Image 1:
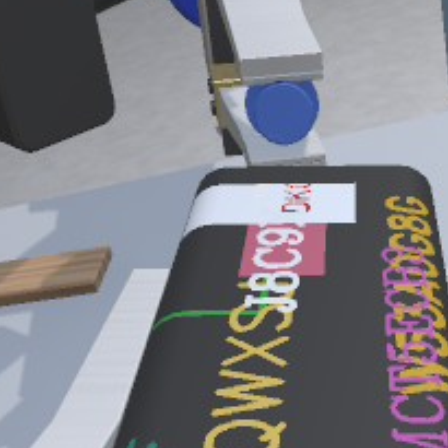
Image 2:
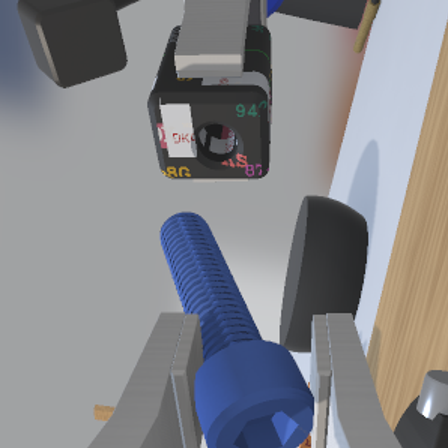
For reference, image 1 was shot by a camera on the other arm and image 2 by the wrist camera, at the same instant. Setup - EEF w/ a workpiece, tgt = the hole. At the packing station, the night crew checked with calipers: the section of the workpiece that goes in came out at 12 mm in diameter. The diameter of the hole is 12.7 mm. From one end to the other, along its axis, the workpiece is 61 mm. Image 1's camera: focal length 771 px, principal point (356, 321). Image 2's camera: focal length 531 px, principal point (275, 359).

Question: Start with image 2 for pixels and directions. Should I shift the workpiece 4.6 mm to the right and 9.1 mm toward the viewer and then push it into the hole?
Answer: Not yet. That move goes the wrong way. Tilt the workpiece's rear end 18° to the left and 11° away from the viewer, pivoting on its tip. Shift the workpiece 4.6 mm to the right and 9.1 mm away from the viewer. Then slide it straight in.
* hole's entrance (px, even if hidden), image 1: (329, 291)
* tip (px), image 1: (283, 114)
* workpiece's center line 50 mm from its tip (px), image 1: (282, 104)
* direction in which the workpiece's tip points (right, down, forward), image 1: [0.10, 0.31, -0.95]
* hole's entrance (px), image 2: (217, 146)
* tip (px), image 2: (184, 233)
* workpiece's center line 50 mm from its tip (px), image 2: (246, 385)
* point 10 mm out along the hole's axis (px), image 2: (214, 164)
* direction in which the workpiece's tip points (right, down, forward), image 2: [-0.32, -0.68, 0.66]
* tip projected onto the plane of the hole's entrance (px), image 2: (207, 115)
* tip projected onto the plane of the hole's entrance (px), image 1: (255, 279)
